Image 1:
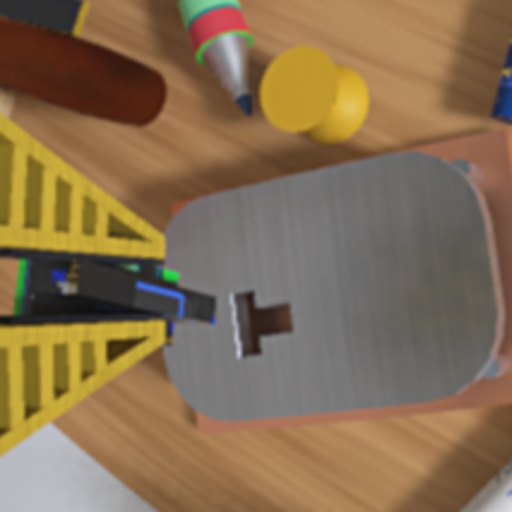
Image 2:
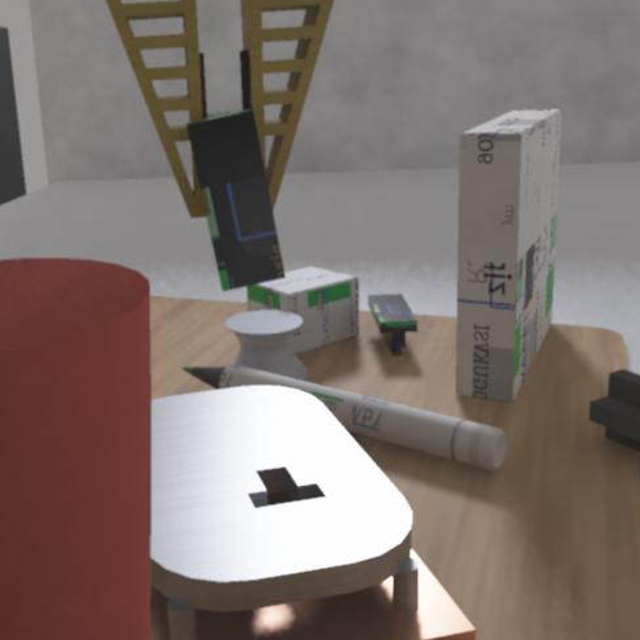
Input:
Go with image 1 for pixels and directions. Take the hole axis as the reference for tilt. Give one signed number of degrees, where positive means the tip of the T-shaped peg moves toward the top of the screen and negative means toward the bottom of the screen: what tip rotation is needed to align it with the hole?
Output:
9

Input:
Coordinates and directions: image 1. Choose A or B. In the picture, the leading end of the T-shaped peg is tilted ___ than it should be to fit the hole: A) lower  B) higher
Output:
A

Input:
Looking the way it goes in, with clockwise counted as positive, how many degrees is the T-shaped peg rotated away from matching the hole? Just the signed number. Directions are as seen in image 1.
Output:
+9

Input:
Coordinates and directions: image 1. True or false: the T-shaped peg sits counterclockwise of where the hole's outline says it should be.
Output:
False.

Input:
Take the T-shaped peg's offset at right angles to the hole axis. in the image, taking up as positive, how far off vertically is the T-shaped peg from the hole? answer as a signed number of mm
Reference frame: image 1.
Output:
+3 mm

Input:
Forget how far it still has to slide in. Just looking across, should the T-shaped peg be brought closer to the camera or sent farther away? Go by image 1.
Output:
farther away

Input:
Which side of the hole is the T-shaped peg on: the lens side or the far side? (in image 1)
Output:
the lens side

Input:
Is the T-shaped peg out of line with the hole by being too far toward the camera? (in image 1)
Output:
Yes
